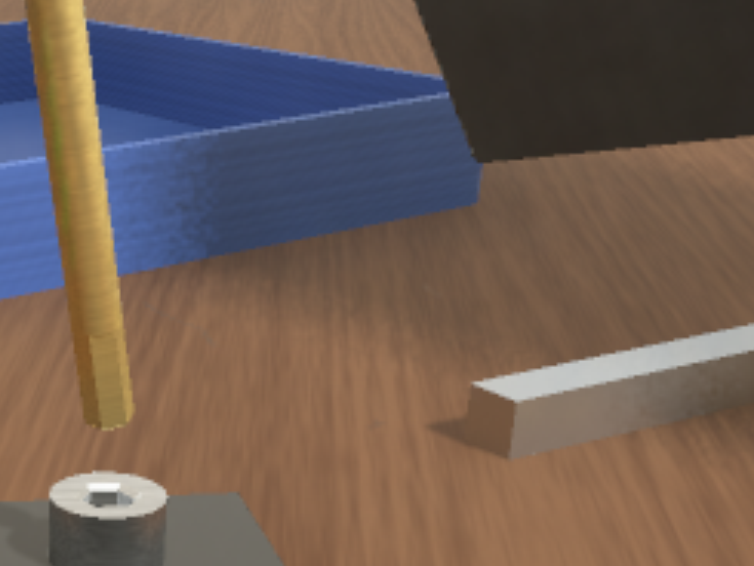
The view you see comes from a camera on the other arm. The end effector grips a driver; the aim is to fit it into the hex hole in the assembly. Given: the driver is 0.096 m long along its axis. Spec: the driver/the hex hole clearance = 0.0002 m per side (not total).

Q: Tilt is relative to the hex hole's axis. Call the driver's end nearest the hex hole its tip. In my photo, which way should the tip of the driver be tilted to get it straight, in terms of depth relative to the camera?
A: Toward the camera
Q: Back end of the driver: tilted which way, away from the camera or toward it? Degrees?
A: Toward the camera, 7°
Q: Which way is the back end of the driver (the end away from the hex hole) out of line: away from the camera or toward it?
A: Toward it
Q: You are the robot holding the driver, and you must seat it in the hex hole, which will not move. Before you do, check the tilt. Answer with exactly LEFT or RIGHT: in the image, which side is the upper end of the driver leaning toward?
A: LEFT
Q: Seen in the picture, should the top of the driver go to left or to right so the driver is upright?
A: right
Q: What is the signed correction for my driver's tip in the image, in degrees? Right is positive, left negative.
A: -8°
